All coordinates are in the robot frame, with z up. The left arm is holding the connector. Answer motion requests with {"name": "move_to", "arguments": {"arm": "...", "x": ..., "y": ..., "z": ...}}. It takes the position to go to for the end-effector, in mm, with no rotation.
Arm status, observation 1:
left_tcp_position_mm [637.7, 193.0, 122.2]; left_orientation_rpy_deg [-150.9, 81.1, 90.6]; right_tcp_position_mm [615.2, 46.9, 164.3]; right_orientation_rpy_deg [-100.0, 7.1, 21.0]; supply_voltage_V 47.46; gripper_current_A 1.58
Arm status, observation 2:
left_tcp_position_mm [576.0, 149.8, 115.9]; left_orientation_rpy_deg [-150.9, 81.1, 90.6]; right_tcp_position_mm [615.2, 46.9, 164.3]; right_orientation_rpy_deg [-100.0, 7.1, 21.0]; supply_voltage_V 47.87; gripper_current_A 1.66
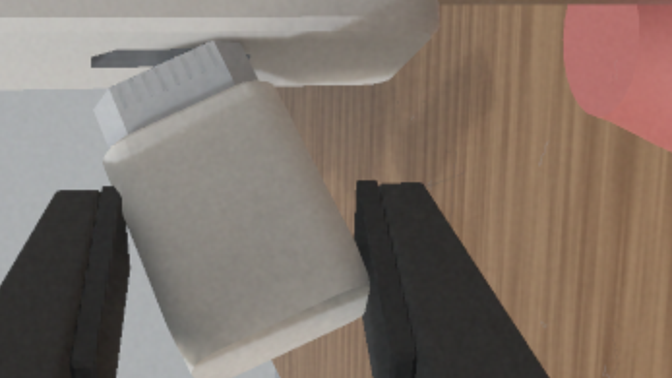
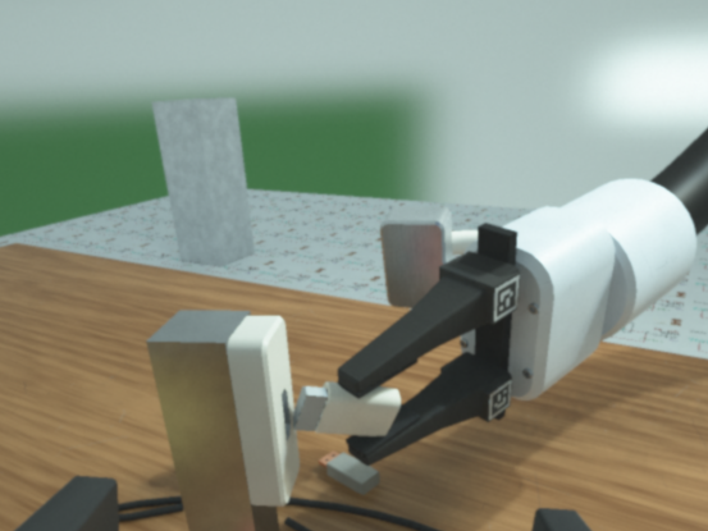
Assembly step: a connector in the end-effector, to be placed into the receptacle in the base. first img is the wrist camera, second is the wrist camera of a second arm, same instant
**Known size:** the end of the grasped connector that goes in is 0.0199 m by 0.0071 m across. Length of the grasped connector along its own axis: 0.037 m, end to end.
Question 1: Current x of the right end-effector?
615.2 mm
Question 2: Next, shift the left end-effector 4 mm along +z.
{"name": "move_to", "arguments": {"arm": "left", "x": 576.0, "y": 149.8, "z": 119.9}}
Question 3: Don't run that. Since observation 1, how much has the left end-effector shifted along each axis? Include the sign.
[-61.7, -43.2, -6.3]
